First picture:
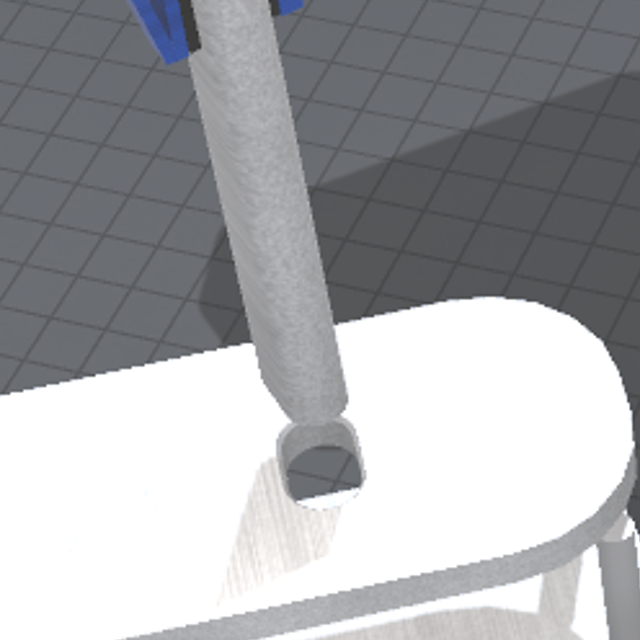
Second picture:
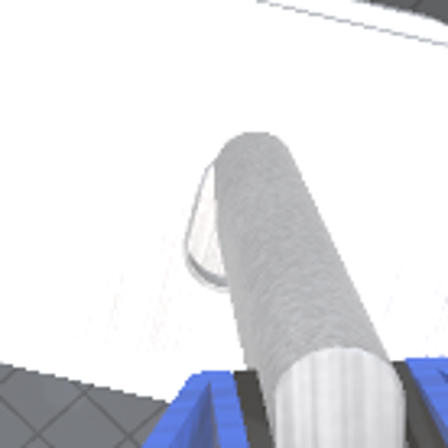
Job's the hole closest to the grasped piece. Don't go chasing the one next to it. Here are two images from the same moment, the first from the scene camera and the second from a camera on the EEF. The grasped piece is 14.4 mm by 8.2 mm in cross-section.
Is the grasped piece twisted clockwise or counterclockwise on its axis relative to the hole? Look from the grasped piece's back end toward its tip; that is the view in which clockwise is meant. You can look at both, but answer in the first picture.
counterclockwise

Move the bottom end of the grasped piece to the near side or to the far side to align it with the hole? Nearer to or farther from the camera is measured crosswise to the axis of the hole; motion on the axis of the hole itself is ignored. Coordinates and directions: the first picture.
near side

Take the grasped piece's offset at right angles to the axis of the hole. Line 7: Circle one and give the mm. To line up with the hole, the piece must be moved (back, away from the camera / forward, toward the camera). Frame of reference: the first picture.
Forward, toward the camera, 4.5 mm
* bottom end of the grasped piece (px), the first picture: (304, 388)
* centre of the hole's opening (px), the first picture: (320, 460)
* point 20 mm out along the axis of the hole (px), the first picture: (297, 349)
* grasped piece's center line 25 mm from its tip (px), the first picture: (273, 244)
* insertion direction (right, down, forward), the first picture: [0.08, 0.67, 0.74]
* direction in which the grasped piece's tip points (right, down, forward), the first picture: [0.08, 0.67, 0.74]
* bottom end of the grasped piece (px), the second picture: (255, 199)
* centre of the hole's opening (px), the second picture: (238, 221)
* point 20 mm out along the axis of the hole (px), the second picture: (251, 270)
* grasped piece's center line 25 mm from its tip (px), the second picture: (275, 262)
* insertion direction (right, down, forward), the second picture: [0.06, -0.33, 0.94]
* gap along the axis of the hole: 0.0086 m
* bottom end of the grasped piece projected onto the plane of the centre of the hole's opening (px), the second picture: (249, 181)
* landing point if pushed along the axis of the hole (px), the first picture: (314, 434)
